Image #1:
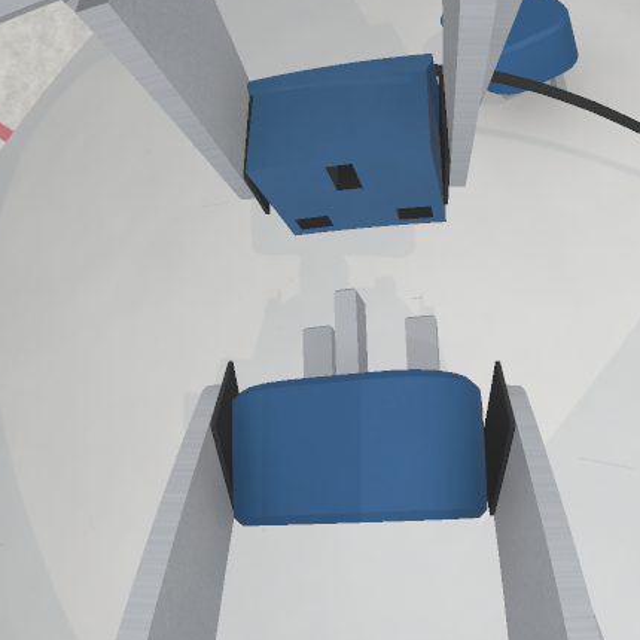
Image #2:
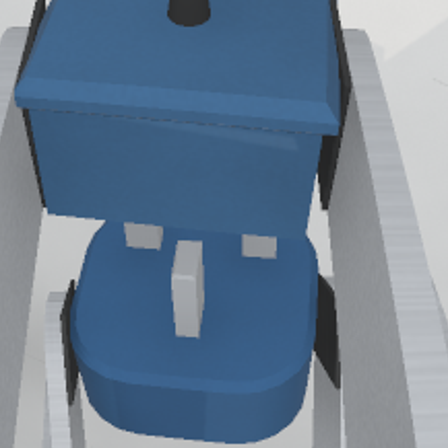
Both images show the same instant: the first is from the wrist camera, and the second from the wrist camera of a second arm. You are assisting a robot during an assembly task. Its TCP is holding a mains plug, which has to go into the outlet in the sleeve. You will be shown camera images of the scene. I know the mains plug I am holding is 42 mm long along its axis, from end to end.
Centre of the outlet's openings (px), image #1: (353, 196)
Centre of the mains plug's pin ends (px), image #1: (359, 308)
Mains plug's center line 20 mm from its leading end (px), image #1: (362, 407)
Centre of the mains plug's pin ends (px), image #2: (192, 222)
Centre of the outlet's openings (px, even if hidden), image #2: (188, 150)
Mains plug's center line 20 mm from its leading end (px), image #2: (196, 291)
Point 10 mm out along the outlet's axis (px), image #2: (188, 196)
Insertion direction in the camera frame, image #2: [0.00, -0.68, -0.73]
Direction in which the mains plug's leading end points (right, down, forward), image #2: [-0.04, -0.69, -0.72]
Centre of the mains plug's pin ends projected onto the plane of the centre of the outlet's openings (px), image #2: (193, 124)
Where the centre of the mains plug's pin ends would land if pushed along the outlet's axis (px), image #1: (359, 208)
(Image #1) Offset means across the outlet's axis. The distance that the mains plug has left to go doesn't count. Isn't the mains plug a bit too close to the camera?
No
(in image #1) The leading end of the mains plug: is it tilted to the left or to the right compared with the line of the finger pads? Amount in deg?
2 degrees left
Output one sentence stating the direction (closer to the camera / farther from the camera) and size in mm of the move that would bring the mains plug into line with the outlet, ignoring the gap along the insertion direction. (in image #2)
Move it 5.4 mm closer to the camera.
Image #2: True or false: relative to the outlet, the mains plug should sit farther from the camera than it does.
False
